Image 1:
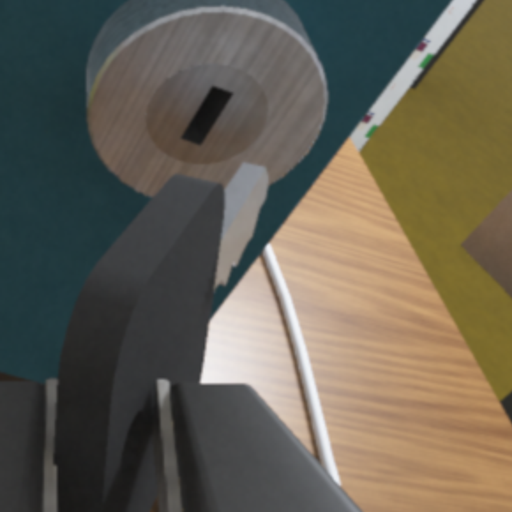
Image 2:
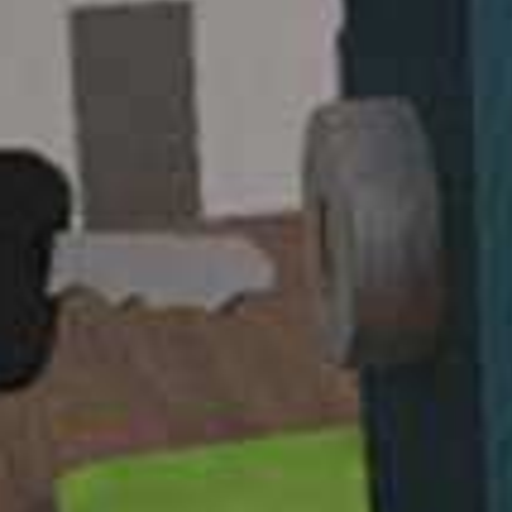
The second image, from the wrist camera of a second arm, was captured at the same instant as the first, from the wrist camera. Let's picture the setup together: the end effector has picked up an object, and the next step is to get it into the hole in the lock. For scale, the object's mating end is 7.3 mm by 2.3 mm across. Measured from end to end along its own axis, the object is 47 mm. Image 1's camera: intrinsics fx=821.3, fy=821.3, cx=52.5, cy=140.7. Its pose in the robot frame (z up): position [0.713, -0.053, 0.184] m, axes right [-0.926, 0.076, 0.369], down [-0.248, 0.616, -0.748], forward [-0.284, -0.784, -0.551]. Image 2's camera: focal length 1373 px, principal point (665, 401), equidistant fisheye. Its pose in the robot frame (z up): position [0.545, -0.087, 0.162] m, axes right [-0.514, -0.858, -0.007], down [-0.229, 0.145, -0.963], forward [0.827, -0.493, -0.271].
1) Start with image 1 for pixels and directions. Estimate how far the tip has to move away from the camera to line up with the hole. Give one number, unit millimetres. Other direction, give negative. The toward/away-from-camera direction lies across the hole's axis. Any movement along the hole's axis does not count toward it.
-6.2
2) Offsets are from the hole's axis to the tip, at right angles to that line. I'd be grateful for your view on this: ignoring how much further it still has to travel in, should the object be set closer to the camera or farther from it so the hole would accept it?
closer
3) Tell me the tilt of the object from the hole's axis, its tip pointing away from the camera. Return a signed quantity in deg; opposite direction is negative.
21
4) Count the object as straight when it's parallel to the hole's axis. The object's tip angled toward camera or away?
away
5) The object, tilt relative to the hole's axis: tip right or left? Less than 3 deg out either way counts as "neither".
Right
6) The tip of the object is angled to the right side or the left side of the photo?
It is angled to the right side.
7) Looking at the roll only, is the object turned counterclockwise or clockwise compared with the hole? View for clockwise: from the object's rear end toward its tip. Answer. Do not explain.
Counterclockwise
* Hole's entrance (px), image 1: (206, 116)
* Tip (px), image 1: (256, 185)
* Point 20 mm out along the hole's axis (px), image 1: (234, 240)
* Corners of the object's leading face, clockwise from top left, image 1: (247, 174), (268, 179), (265, 197), (244, 192)
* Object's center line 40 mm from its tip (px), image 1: (120, 412)
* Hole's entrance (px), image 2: (324, 236)
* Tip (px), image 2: (275, 280)
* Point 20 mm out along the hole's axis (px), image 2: (120, 257)
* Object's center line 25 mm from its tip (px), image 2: (39, 271)
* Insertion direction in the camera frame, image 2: [0.91, -0.12, 0.40]
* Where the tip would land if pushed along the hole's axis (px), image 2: (339, 274)
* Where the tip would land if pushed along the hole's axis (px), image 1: (246, 152)
